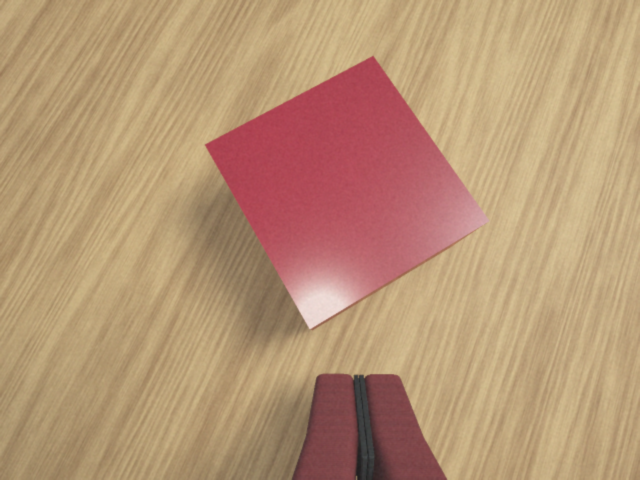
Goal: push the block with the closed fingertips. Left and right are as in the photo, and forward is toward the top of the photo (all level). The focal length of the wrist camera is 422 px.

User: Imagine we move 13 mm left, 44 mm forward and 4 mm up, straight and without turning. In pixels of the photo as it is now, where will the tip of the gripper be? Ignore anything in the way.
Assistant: [309, 231]

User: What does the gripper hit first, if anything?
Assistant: The block

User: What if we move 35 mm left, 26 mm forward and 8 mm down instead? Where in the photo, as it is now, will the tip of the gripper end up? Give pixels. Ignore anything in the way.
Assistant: [234, 300]
